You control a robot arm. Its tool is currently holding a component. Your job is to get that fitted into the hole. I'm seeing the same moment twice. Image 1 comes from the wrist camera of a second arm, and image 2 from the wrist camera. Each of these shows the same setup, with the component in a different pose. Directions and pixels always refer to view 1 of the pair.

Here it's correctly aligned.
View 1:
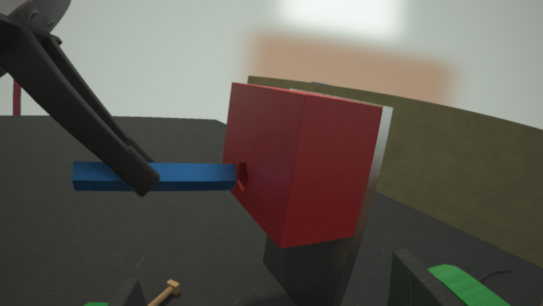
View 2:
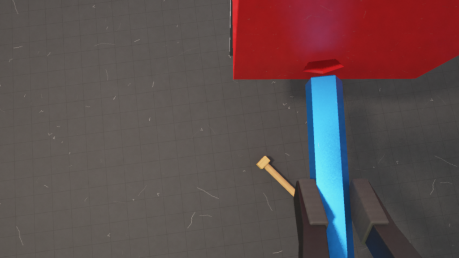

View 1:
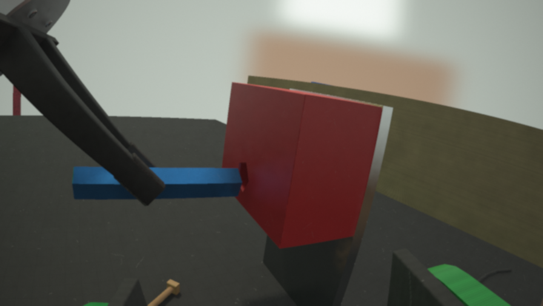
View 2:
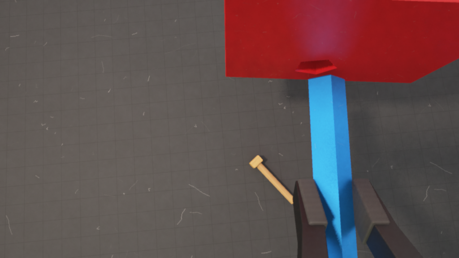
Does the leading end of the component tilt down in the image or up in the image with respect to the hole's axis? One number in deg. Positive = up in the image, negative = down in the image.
0
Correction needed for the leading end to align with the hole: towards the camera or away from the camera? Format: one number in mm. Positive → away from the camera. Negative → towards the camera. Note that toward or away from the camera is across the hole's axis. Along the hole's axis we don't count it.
+4.0
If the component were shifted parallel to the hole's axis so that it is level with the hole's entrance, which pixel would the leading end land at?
x=245, y=181

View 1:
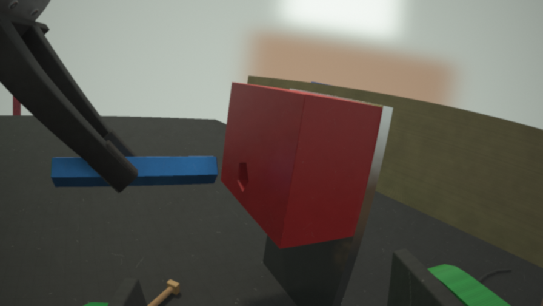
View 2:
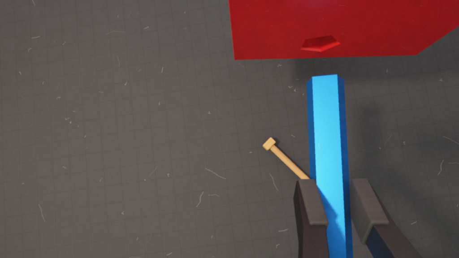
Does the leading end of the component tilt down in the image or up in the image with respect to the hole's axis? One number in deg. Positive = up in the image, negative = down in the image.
+2
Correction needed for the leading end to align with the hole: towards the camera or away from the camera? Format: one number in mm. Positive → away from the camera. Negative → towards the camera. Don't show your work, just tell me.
+2.0
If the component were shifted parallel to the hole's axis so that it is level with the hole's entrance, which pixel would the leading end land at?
x=243, y=168

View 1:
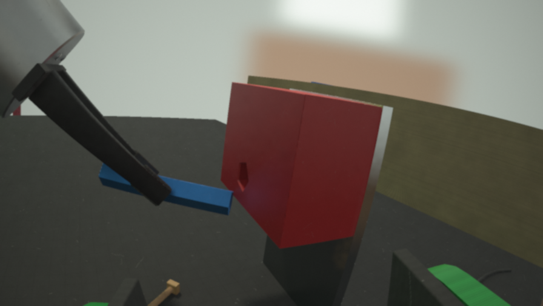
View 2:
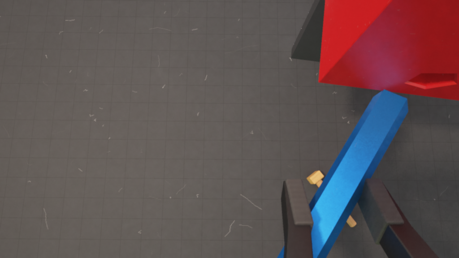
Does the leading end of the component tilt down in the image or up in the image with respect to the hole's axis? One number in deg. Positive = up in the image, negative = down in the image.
-13
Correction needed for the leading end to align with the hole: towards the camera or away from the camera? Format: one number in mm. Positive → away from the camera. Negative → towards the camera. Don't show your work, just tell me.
-13.6
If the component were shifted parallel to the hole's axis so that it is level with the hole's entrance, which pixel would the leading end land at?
x=236, y=202
